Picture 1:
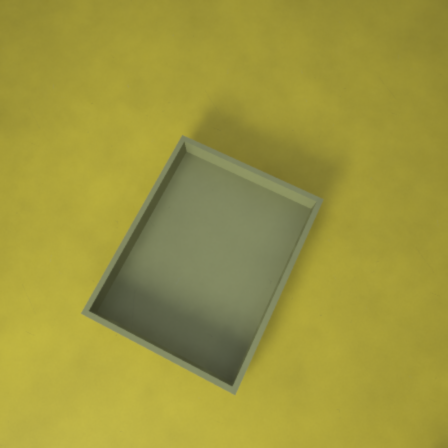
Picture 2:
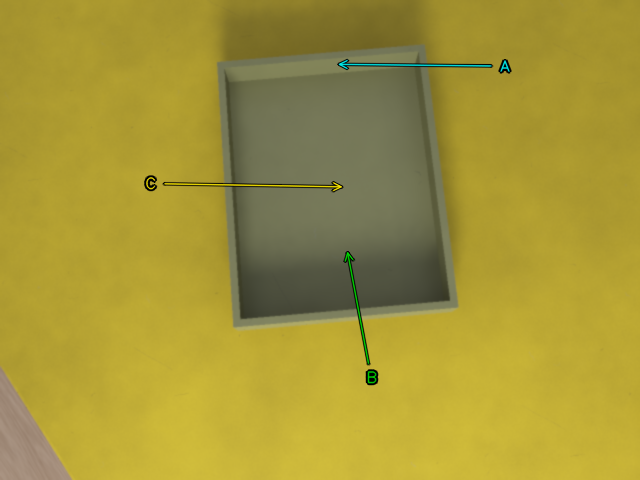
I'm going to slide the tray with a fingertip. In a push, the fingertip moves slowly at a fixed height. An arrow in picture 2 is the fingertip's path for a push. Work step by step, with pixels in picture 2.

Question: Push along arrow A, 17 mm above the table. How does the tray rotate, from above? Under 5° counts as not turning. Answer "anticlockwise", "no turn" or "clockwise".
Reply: Center of mass: (332, 187)
Path: (491, 65) to (339, 64)
Looking along the push, its line passes 71 mm right of the center of mass.
Pushing on the right turns it counterclockwise.
Answer: anticlockwise
